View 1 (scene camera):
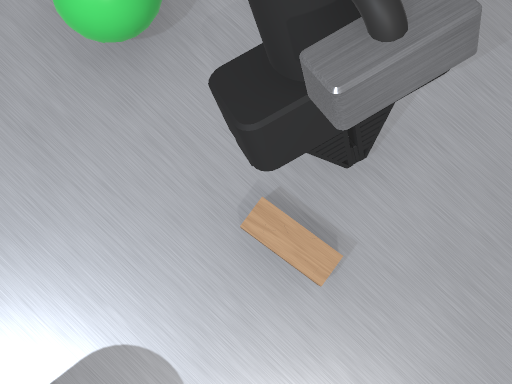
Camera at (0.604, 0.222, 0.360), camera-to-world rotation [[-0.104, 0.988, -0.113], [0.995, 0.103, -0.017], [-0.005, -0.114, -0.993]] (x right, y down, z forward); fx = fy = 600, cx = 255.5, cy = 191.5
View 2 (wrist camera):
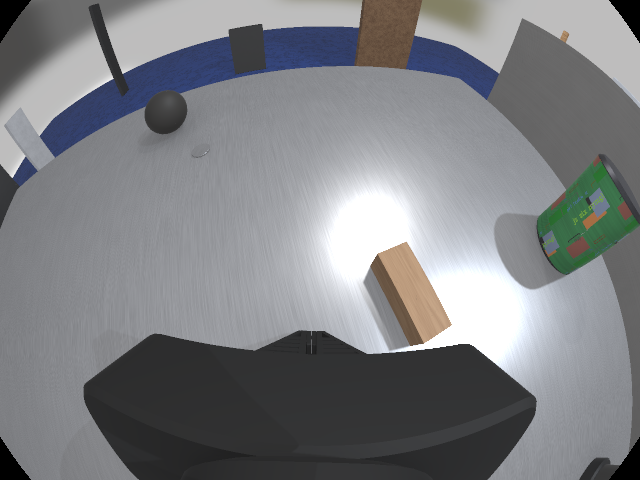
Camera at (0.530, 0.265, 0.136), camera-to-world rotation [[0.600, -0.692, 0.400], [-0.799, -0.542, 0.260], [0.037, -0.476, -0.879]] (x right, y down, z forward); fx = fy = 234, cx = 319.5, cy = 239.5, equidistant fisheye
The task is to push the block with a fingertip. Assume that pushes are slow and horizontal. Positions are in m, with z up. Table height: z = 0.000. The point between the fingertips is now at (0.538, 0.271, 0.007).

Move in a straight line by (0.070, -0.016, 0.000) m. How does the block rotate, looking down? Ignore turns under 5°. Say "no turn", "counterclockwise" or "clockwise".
clockwise

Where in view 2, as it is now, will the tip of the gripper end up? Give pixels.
(400, 259)

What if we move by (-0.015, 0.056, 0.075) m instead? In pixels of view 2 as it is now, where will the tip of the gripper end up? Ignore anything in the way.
(144, 228)

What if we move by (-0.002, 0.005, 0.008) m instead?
(301, 333)
